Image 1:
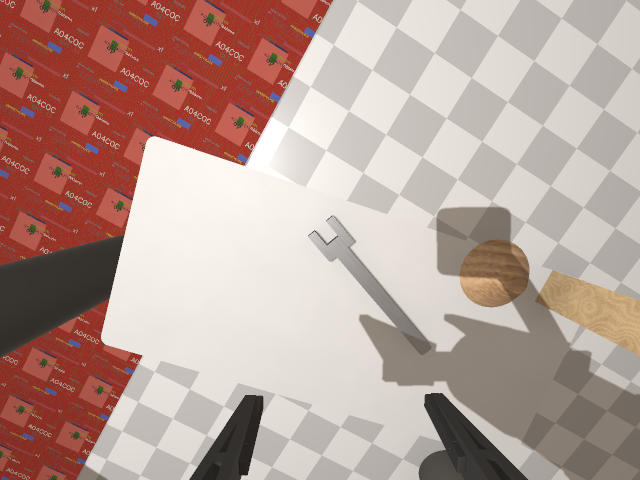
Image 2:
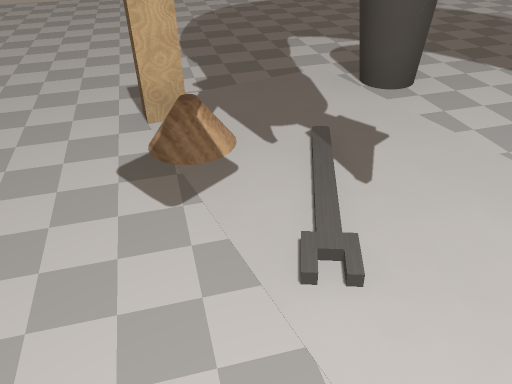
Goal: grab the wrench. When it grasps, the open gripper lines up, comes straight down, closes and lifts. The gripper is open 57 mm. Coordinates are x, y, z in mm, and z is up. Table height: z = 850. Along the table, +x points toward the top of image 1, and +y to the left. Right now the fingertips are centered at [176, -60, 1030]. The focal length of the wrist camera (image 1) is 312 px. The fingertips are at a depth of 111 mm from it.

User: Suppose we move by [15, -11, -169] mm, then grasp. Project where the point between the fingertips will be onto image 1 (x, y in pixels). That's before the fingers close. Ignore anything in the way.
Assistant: [339, 255]

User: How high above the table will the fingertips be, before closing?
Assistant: 11 mm

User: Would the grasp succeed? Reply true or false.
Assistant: false
